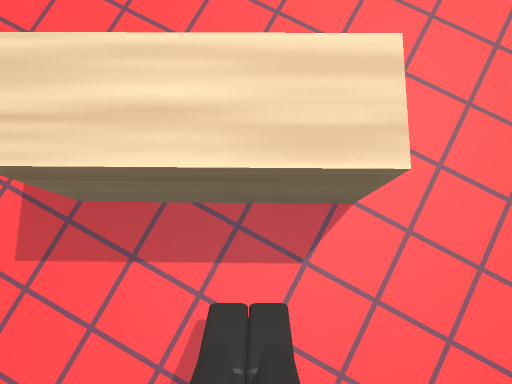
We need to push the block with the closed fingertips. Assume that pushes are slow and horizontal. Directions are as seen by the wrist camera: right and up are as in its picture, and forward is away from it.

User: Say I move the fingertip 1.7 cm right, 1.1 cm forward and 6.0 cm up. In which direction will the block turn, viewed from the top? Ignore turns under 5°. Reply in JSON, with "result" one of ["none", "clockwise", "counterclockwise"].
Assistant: {"result": "counterclockwise"}

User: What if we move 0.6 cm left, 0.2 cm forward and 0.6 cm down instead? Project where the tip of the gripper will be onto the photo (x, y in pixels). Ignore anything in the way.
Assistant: (223, 345)

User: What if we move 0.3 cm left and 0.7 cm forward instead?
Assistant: (236, 311)

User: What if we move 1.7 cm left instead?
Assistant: (175, 321)
